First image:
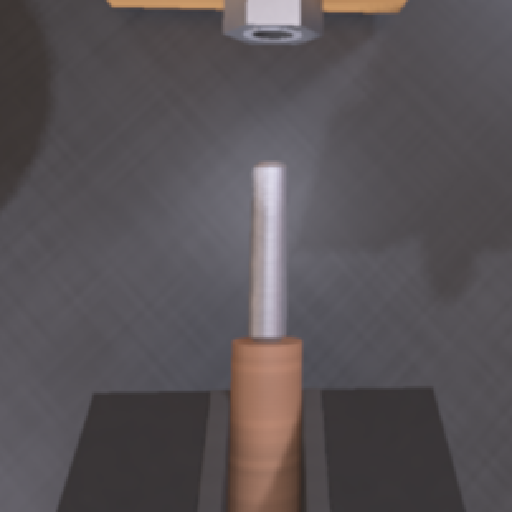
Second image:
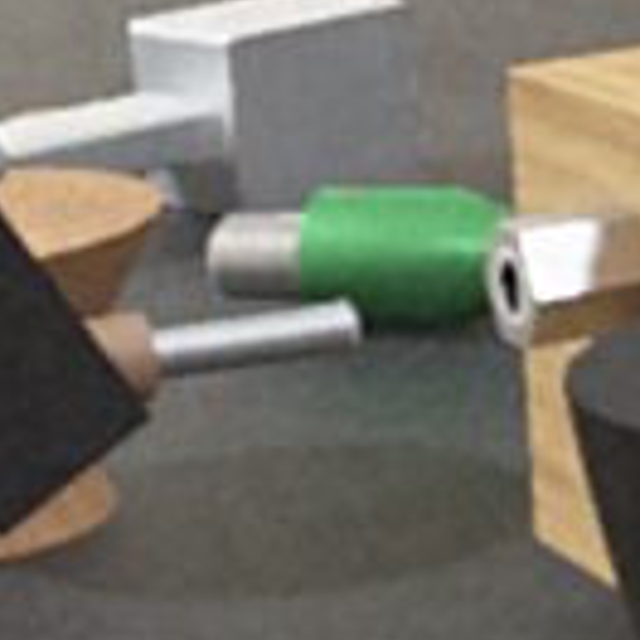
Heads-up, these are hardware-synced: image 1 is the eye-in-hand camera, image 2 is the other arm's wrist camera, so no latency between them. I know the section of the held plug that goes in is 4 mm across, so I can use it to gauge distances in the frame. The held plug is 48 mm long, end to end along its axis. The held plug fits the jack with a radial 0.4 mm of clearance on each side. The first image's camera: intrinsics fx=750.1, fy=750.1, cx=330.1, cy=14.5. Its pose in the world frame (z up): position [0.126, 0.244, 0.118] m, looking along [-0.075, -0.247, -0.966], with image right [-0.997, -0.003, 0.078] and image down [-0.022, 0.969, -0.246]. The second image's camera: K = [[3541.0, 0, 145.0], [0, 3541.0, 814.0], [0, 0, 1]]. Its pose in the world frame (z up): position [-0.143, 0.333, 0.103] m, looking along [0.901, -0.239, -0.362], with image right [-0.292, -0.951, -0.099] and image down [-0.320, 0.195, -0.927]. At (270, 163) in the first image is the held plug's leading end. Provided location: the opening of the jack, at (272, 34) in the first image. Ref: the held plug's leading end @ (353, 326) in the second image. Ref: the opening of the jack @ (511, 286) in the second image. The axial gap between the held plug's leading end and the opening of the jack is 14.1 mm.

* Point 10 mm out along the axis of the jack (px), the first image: (270, 124)
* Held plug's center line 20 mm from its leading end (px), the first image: (266, 361)
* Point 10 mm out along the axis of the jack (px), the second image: (398, 305)
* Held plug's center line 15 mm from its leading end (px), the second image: (179, 352)
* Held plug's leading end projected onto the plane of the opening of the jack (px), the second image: (512, 299)
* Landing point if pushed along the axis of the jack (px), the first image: (273, 36)

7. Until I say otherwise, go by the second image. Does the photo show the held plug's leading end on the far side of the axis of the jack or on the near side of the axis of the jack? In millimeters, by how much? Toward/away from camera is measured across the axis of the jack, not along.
0.2 mm to the far side

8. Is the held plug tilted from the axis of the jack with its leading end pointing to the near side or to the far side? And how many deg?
0 deg

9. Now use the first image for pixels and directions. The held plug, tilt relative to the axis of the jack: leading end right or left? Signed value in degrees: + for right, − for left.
0
